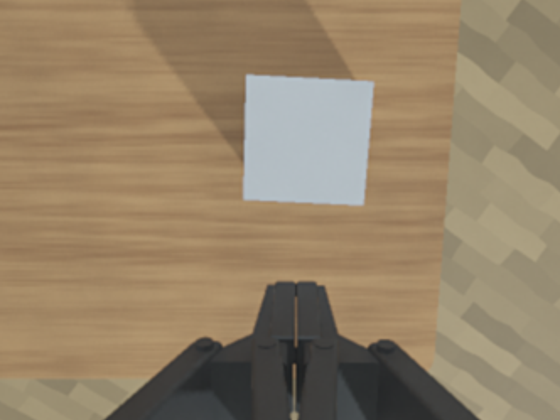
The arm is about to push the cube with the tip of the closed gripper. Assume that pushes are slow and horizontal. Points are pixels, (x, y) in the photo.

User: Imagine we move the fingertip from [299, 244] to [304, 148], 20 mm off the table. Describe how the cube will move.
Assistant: It slides along with almost no turn.
